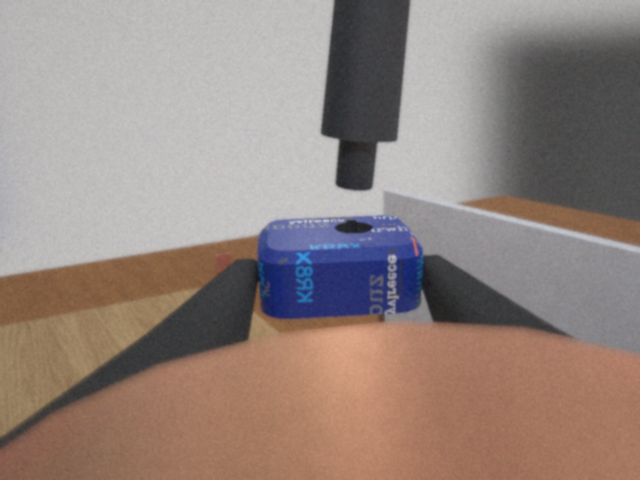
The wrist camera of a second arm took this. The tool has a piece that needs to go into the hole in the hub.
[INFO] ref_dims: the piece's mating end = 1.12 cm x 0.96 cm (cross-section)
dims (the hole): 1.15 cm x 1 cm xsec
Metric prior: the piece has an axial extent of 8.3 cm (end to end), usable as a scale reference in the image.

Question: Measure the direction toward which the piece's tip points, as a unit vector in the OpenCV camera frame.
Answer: [-0.08, 0.94, 0.32]

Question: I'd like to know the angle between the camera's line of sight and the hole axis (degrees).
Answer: 72°

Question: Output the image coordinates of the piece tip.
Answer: (353, 186)

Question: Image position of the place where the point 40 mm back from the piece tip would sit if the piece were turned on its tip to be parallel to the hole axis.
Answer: (353, 16)

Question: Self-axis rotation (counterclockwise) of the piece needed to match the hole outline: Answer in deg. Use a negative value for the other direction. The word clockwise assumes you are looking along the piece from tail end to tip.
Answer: -2

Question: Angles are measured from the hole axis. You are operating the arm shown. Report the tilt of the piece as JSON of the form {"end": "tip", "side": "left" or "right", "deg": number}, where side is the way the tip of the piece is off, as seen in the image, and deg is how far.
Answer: {"end": "tip", "side": "left", "deg": 6}

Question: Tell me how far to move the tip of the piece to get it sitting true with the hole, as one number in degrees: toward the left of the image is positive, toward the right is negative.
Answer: -6°

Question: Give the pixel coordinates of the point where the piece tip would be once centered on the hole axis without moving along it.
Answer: (353, 186)

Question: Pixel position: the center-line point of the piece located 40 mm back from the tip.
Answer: (370, 17)

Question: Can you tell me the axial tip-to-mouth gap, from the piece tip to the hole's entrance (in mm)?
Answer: 11 mm

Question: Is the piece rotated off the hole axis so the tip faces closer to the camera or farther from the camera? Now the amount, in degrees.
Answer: closer, 1°

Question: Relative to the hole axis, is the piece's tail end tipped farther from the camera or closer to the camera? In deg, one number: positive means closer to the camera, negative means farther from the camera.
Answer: -1

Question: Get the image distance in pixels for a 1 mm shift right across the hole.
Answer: 3.9

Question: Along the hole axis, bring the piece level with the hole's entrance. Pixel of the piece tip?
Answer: (353, 227)
